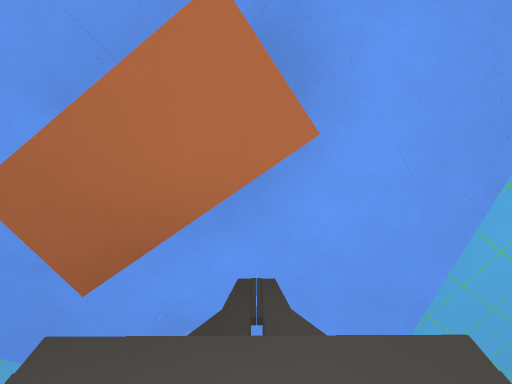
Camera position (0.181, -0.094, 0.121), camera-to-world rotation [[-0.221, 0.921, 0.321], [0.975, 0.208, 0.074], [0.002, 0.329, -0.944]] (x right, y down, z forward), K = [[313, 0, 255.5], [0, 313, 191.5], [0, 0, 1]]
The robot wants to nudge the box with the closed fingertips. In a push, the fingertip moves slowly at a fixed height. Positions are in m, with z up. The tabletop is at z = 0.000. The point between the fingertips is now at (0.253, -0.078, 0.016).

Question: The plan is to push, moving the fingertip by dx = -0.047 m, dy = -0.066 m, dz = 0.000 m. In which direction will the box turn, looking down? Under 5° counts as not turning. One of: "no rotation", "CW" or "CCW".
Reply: CW

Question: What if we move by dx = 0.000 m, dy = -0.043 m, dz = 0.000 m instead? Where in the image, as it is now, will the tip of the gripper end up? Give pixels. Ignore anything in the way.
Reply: (146, 261)

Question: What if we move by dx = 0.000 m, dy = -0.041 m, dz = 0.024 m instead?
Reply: (127, 304)

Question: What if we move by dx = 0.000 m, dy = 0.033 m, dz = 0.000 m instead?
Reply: (336, 297)

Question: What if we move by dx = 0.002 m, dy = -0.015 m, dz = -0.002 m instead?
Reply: (218, 276)
